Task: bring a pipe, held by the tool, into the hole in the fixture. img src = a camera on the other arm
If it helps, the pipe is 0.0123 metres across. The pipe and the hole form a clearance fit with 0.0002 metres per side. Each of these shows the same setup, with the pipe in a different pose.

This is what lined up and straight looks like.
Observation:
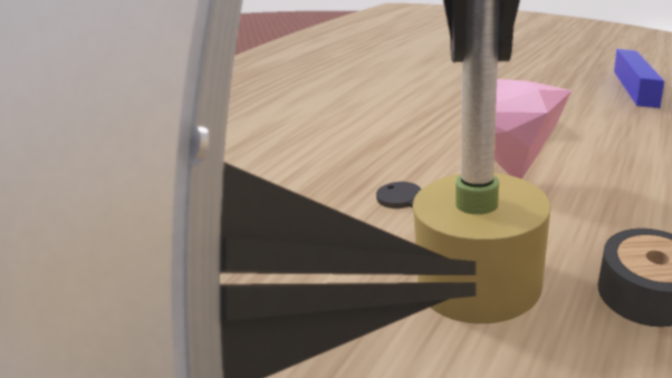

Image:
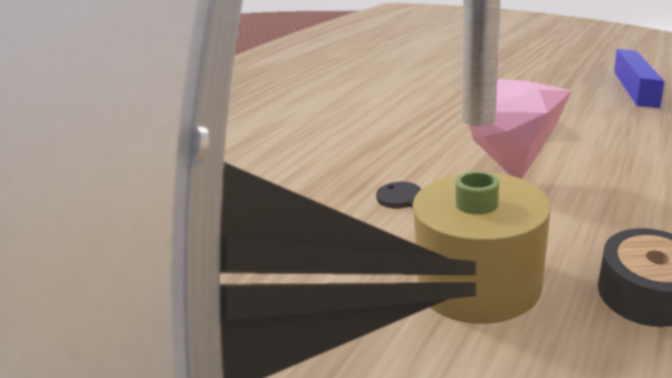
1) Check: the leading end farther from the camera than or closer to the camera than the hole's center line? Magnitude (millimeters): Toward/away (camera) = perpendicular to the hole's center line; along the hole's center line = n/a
Closer, 0.1 mm
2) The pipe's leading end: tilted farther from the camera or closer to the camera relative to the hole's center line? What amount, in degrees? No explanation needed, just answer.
0 deg
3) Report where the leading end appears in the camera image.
[478, 120]
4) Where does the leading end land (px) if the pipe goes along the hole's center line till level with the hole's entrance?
[477, 180]
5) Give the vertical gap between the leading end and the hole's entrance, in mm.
24.5 mm

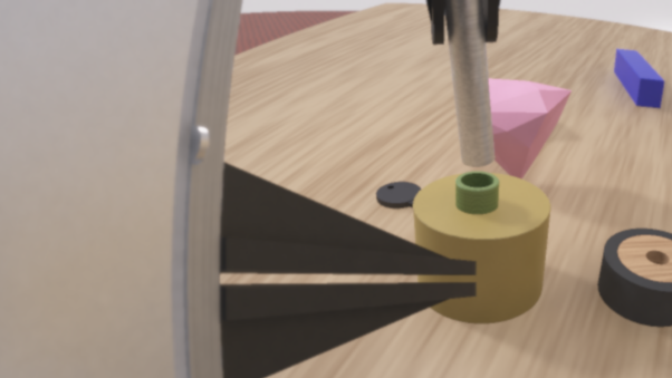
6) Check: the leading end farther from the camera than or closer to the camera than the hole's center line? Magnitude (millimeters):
Closer, 1.8 mm
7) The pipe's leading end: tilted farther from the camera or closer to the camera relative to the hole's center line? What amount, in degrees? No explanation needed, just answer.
Farther, 5 deg
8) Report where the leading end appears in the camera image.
[478, 158]
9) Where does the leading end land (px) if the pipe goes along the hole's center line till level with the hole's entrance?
[477, 182]
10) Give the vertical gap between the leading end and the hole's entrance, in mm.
9.8 mm
